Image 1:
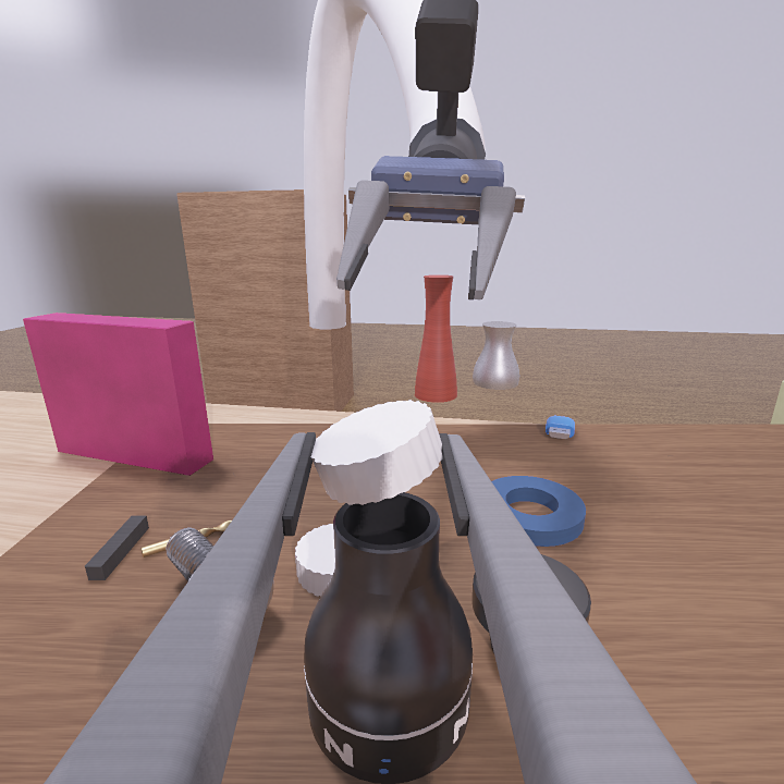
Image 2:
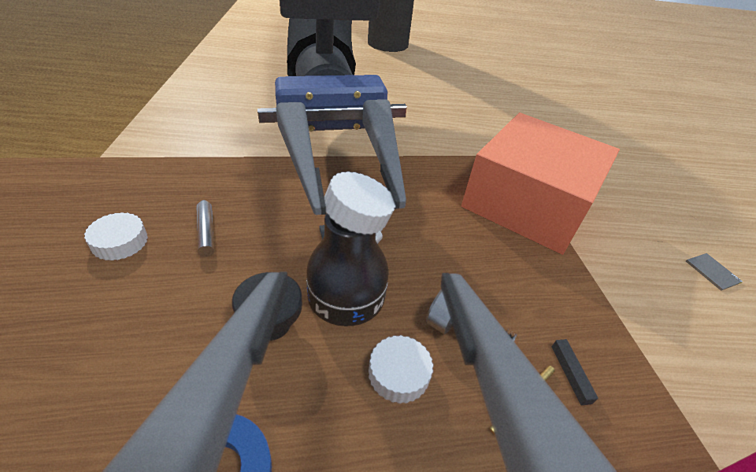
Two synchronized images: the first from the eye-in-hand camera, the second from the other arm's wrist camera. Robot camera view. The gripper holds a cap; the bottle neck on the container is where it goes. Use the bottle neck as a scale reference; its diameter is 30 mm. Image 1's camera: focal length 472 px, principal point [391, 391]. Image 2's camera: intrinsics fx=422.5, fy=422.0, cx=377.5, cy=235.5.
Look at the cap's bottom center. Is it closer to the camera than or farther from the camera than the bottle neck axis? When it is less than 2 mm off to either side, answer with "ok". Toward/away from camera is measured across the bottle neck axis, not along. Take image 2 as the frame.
Closer

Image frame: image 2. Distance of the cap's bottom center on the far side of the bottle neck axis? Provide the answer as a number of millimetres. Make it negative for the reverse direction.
-7.5

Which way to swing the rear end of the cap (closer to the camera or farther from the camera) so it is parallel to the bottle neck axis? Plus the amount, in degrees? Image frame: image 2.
4° closer

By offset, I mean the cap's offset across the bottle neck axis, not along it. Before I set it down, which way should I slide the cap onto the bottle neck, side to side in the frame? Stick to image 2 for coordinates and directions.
Left

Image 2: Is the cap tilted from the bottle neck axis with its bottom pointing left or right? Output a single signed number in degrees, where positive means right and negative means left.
-17
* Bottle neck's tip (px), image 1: [386, 517]
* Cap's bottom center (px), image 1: [384, 465]
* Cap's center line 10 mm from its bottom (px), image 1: [372, 436]
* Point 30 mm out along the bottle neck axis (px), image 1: [385, 418]
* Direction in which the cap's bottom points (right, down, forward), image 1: [0.31, 0.89, 0.33]
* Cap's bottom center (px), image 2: [355, 210]
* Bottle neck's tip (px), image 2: [351, 218]
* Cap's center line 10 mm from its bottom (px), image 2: [362, 196]
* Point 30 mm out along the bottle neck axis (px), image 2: [354, 174]
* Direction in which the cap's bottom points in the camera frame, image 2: [-0.38, 0.71, 0.59]
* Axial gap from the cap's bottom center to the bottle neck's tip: 12.1 mm
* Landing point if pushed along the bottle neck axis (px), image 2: [354, 227]
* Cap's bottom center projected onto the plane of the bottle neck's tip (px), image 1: [384, 502]

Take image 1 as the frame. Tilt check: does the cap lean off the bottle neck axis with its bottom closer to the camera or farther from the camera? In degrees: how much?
1° farther
